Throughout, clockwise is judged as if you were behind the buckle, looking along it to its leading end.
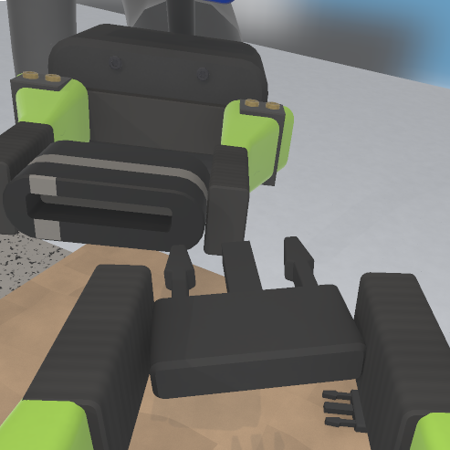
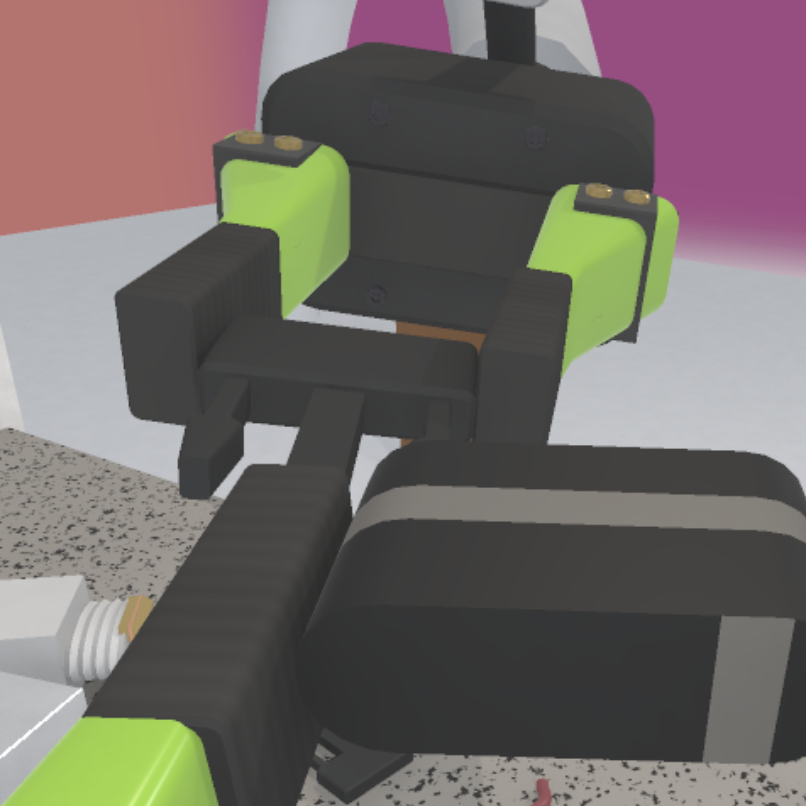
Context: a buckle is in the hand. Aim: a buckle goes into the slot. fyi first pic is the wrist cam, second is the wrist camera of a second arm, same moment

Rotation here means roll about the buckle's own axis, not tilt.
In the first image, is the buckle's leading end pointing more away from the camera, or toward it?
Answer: away
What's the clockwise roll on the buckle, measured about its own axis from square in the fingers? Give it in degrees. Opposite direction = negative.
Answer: -2
